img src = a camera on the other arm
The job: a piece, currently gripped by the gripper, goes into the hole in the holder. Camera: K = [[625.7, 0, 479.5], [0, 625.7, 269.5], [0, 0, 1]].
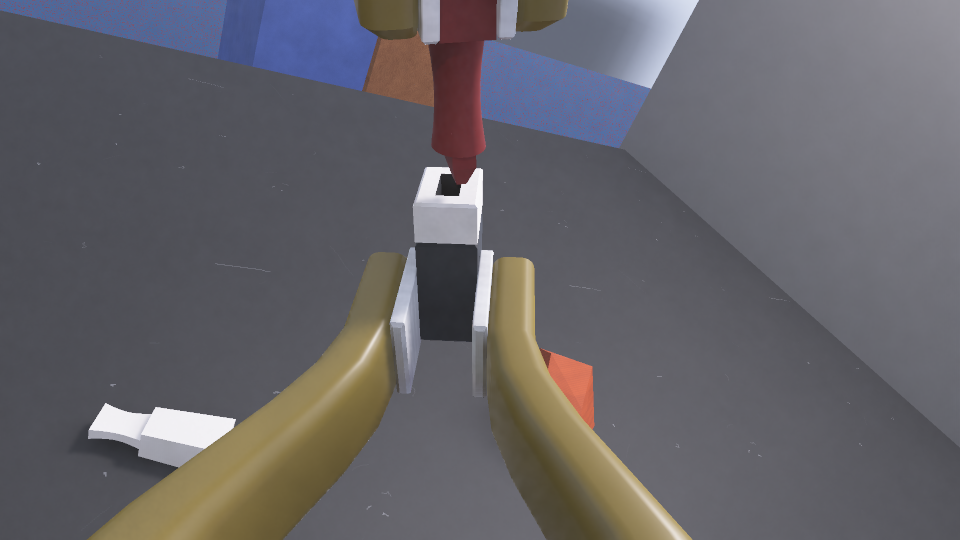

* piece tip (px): (459, 179)
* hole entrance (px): (449, 184)
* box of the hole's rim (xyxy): [435, 173, 463, 196]
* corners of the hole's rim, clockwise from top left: (440, 173), (463, 174), (459, 196), (435, 195)
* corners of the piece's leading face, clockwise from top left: (452, 175), (461, 174), (466, 183), (456, 184)
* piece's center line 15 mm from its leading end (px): (456, 67)
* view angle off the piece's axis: 65 deg
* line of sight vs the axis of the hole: 65 deg
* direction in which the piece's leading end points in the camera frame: [0.00, 0.84, 0.54]
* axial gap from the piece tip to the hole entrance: 2.3 mm
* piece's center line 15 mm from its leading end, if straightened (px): (457, 67)
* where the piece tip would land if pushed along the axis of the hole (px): (459, 194)
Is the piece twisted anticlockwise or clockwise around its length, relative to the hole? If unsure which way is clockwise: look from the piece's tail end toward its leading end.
anticlockwise
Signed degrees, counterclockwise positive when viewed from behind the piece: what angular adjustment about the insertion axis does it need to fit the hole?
-17
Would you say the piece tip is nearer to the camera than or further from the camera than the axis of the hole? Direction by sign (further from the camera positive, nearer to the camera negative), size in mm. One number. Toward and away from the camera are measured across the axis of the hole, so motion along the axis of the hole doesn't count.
-3.4
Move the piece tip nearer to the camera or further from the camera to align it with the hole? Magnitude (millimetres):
3.4 mm further
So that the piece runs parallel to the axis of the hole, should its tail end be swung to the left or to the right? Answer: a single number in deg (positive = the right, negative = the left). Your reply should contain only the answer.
+1
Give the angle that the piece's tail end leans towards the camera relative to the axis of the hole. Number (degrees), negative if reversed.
0
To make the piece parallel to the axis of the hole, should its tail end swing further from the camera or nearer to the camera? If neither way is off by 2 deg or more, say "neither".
neither
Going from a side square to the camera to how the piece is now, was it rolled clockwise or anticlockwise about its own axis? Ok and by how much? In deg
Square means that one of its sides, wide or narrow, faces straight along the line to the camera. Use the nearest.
12 deg anticlockwise
